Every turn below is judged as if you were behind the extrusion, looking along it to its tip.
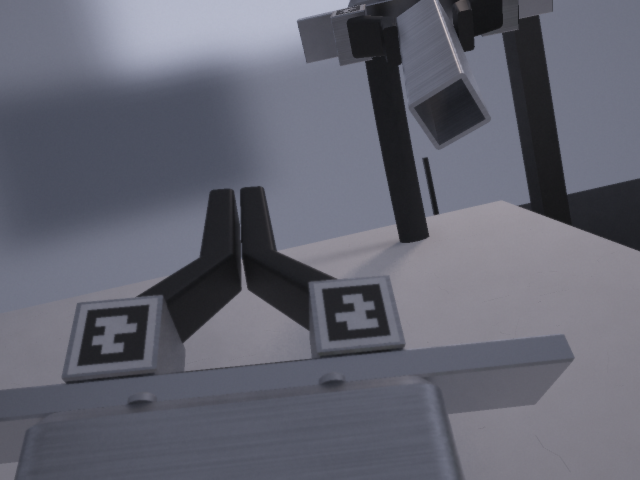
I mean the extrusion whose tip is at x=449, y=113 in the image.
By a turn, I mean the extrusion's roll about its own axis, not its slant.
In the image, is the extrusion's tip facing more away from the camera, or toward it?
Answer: Toward
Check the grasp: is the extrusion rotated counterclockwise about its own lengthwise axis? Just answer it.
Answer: No
